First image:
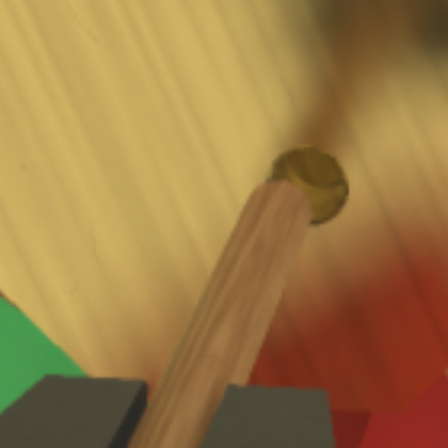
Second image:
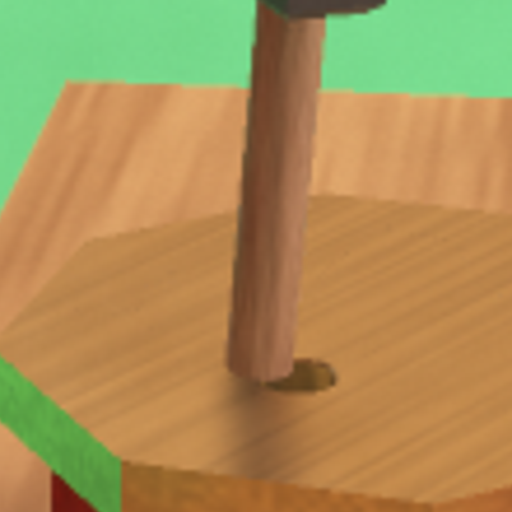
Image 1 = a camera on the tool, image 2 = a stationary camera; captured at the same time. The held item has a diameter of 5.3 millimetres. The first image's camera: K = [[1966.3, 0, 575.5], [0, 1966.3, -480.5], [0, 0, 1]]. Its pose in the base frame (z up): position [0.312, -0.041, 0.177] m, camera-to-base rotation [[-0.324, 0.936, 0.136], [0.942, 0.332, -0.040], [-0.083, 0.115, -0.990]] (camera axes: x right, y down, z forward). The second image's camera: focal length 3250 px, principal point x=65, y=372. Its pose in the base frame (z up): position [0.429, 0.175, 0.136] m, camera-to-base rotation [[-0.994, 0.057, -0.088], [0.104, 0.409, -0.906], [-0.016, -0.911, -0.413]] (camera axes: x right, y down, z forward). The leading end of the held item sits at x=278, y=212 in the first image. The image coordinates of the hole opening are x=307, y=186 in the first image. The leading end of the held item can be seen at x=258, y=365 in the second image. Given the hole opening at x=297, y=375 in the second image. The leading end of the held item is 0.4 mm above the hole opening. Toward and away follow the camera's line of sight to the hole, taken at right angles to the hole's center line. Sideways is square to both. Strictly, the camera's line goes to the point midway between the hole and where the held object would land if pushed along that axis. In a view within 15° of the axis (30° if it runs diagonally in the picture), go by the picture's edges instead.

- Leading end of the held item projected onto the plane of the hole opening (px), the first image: x=279, y=210
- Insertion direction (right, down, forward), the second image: [0.02, 0.91, 0.41]

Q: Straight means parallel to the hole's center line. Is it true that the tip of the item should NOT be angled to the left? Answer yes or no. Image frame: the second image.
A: yes

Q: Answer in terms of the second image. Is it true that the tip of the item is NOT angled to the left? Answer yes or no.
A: no
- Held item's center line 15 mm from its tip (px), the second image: x=275, y=186
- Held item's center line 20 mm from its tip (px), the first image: x=225, y=332
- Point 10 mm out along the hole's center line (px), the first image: x=277, y=247
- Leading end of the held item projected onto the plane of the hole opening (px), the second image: x=258, y=370

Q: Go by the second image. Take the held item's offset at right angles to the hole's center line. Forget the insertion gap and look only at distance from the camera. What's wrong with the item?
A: Too far from the camera.

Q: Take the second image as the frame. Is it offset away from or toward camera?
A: Away
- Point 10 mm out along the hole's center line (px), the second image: x=298, y=255
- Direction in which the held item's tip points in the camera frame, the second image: [-0.06, 0.90, 0.43]

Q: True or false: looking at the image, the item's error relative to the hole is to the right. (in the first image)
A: False

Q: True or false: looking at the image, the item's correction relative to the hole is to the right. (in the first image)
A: True
